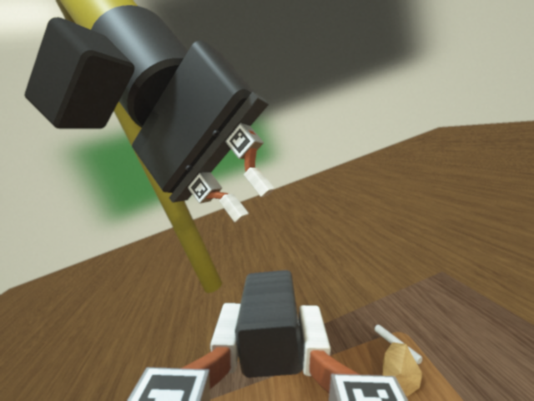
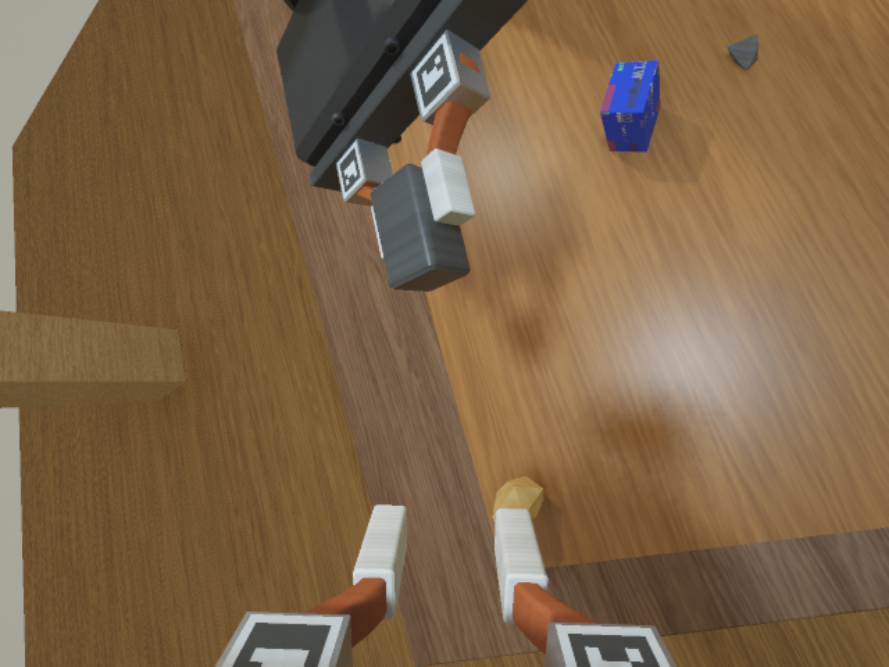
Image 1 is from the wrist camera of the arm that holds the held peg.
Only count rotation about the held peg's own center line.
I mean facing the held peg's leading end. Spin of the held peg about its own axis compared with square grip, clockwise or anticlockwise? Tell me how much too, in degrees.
Clockwise, 7 degrees
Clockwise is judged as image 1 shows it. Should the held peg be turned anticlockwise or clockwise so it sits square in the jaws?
Clockwise
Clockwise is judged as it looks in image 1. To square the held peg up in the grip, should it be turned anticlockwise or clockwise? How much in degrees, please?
Clockwise, 7 degrees
